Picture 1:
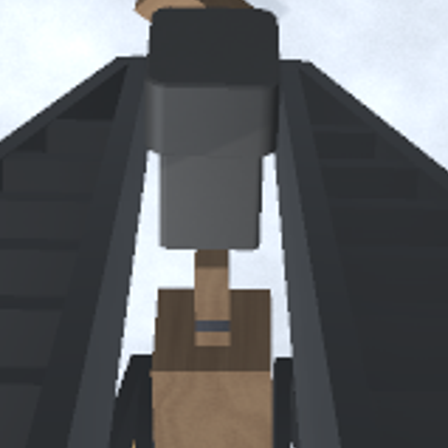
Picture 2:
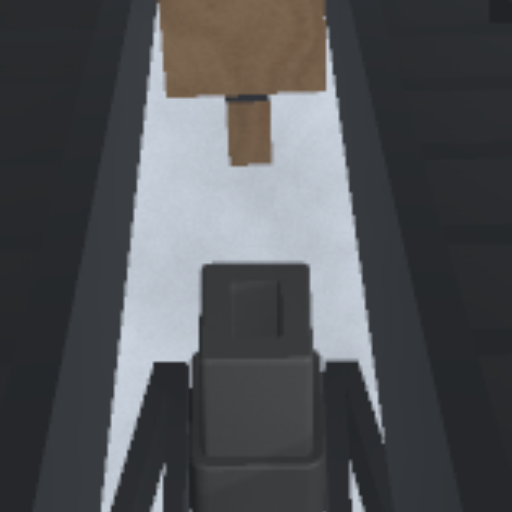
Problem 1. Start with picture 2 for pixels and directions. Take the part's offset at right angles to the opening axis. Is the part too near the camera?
No
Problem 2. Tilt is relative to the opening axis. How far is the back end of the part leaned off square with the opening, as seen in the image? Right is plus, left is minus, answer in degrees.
-1.8°
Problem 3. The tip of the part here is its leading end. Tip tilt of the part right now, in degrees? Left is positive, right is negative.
-1.8°
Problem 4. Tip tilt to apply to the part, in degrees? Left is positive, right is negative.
+1.8°
